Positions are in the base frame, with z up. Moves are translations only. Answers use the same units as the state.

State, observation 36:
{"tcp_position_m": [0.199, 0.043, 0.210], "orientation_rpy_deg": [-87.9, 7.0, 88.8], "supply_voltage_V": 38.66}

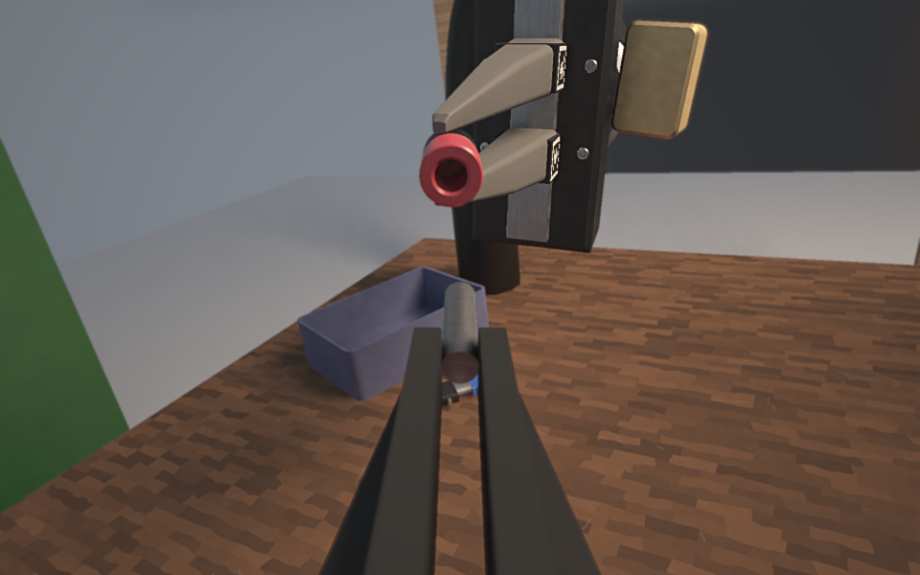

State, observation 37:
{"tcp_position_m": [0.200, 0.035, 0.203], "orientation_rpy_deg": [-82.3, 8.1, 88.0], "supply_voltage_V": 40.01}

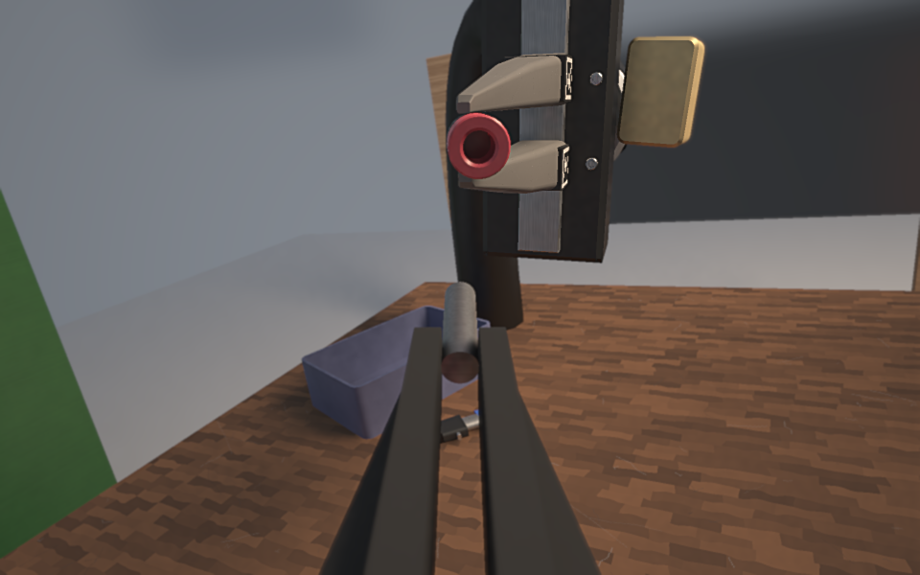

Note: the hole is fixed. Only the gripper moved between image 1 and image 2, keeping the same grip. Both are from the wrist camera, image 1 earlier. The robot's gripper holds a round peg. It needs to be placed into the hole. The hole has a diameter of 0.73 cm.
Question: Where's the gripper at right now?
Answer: [0.200, 0.035, 0.203]
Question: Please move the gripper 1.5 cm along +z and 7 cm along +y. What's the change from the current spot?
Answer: [0.000, 0.070, 0.015]
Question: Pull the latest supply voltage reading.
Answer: 40.01 V
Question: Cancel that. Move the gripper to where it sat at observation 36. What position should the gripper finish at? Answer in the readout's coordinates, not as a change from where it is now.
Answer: [0.199, 0.043, 0.210]
